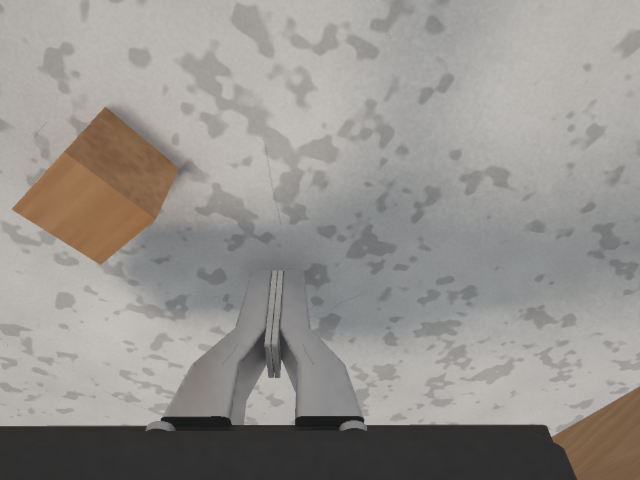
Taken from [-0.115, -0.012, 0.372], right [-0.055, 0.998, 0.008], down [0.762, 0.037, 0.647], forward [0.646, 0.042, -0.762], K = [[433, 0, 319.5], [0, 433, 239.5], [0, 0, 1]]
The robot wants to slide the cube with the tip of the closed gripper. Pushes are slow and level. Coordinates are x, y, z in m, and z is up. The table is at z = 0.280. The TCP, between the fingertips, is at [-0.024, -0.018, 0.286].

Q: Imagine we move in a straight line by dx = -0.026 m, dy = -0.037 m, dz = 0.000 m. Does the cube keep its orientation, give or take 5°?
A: No.

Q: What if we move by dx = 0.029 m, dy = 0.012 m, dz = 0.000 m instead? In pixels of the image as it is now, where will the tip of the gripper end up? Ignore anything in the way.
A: [317, 349]

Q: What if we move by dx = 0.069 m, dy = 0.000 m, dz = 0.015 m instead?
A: [277, 450]

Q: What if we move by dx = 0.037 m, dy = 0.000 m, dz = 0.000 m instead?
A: [279, 363]

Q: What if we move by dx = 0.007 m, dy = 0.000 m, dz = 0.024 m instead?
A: [273, 376]

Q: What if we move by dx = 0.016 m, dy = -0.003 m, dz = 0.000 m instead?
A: [270, 323]
